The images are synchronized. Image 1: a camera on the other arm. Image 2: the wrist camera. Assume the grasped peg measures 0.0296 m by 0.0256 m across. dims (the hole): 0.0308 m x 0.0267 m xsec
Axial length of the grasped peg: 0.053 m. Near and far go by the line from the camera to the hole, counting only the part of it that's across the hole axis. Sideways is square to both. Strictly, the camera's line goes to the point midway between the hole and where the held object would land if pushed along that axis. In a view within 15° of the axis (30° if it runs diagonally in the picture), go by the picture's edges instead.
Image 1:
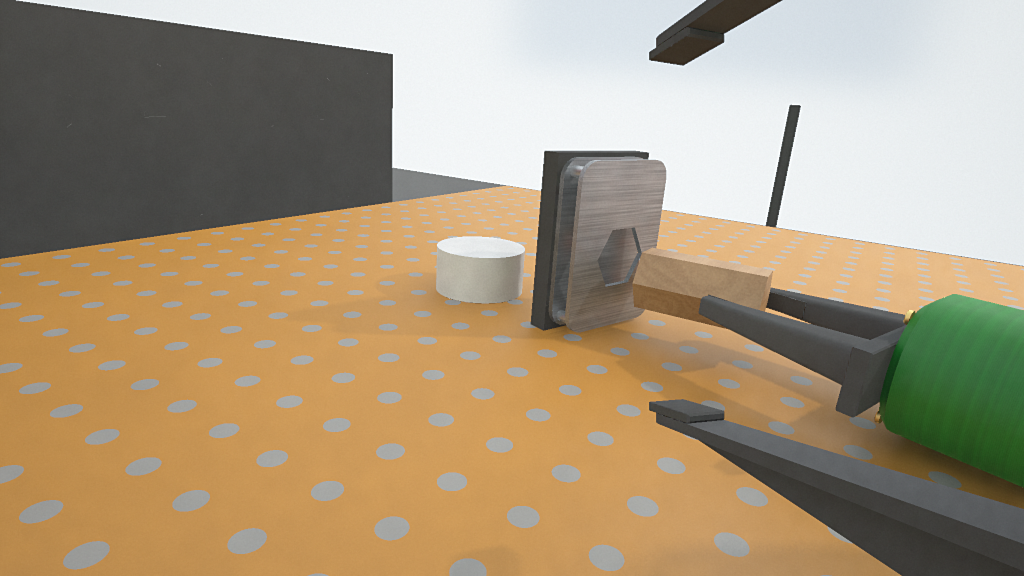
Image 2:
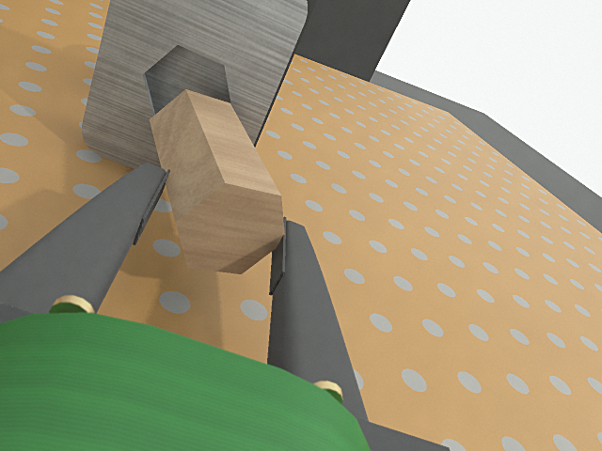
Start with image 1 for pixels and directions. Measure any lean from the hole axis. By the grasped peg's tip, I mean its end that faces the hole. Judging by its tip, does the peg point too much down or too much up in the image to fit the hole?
down
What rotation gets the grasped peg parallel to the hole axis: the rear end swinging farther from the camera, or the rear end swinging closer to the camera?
Closer
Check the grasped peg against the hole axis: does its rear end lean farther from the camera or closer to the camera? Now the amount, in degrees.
20° farther
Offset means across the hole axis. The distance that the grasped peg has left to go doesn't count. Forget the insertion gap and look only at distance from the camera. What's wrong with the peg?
Too far from the camera.
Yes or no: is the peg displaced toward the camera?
No
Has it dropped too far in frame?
Yes
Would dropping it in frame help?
No
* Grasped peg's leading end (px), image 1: (643, 276)
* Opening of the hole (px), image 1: (620, 256)
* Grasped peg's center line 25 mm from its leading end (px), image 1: (697, 288)
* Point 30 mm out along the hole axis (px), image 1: (673, 273)
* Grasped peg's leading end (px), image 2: (194, 132)
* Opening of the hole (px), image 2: (188, 93)
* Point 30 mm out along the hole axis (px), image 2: (168, 123)
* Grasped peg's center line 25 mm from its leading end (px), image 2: (210, 172)
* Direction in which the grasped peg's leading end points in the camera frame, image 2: [-0.32, -0.60, 0.73]
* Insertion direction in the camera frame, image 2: [0.00, -0.51, 0.86]
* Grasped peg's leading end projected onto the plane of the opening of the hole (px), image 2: (199, 122)
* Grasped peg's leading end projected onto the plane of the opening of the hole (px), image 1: (627, 271)
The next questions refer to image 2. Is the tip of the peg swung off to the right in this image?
No.
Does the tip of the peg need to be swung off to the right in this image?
Yes.
